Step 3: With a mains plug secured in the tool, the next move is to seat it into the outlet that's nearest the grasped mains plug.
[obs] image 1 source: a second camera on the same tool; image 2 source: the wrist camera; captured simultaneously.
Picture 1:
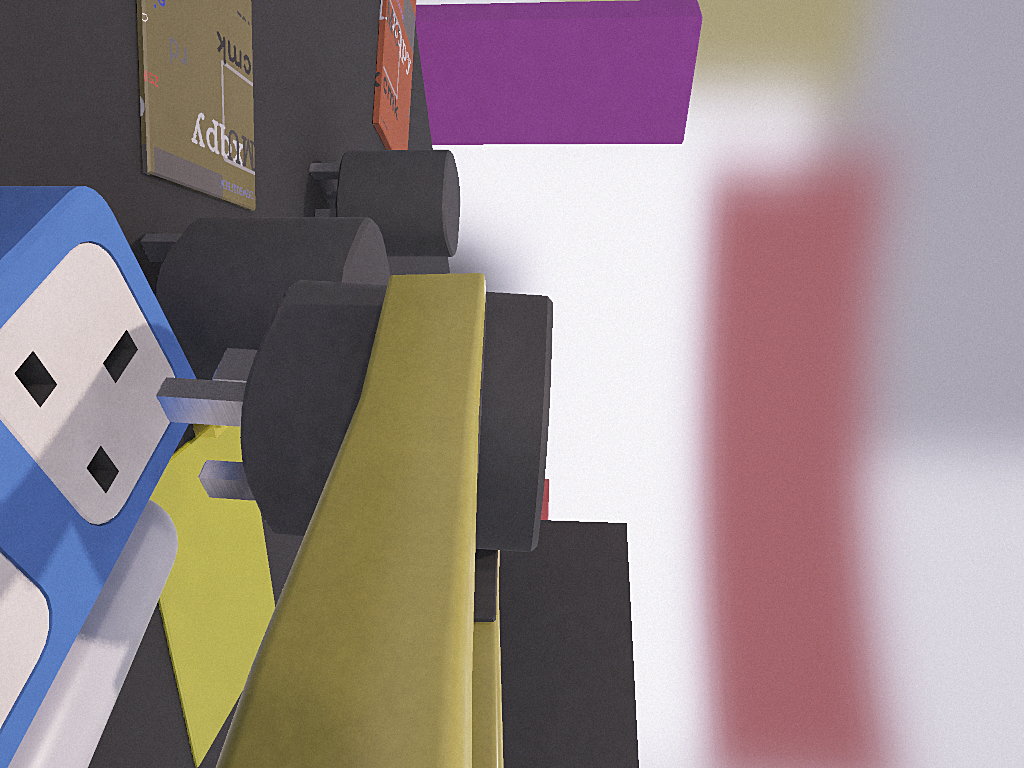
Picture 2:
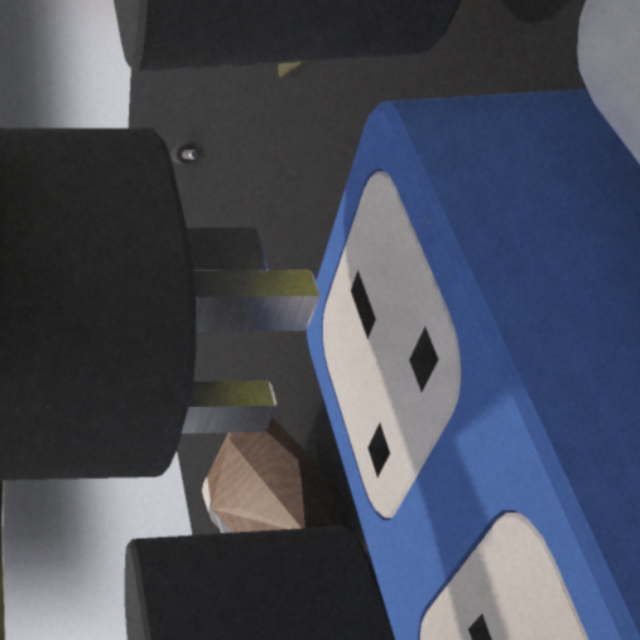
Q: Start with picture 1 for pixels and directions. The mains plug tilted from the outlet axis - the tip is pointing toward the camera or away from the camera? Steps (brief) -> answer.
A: Tip at (206,400)
50 mm back along its center line: (482,418)
If it were straight, that would be at (481,406)
The difference has a component of 1.9 px away from the camera
At about 0.67 px/mm, that's 1.9 / 0.67 = 2.8 mm
Its back end leans asin(2.8 / 50) = 3° that way, so its tip points toward the camera
=> toward
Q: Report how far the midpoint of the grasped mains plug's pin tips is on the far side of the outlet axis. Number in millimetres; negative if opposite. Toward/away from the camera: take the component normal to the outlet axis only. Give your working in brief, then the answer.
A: Picture 1: tip at (206,400), outlet at (100,385)
Picture 2: tip at (272,299), outlet at (378,348)
Let g be the gap along the axis, d the offset away from picture 1's camera, and s the offset downward in picture 1
s ≈ 2.1 mm
In picture 1 it looks 16.5 mm out along the axis: 0.82 g + 0.57 d - 0.01 s = 16.5
In picture 2 it looks -7.2 mm across the axis (down is positive): -0.98 d + 0.22 s = -7.2
Solving: g = 14.7 mm, d = 7.8 mm
=> 7.8
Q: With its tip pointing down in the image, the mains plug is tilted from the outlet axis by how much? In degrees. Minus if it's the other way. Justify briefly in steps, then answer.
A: Tip at (206,400)
50 mm back along its center line: (482,418)
If it were straight, that would be at (481,406)
The difference has a component of 12.5 px down in the image
At about 5.64 px/mm, that's 12.5 / 5.64 = 2.2 mm
Its back end leans asin(2.2 / 50) = 3° that way, so its tip points up in the image
=> -3
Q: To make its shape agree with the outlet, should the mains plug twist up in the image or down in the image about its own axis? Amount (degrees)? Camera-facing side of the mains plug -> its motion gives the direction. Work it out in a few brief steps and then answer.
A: Across its tip, its midline runs from (182,451) to (228,355)
Matched to the outlet, that would run from (181,449) to (228,356)
So it's rolled about 2° down in the image
=> 2 degrees up
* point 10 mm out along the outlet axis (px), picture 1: (156,387)
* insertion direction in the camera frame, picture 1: [-1.00, -0.02, 0.07]
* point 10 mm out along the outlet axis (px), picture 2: (304,352)
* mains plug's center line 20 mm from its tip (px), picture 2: (122,301)
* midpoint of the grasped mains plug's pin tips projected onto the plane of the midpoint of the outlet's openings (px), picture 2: (382,292)
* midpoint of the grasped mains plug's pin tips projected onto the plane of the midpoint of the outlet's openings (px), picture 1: (129,398)
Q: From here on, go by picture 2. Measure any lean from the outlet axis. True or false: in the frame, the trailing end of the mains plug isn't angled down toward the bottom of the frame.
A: True
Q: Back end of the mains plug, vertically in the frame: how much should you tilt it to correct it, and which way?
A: 3°, down
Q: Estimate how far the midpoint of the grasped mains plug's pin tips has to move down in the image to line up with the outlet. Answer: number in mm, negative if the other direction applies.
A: 7.3
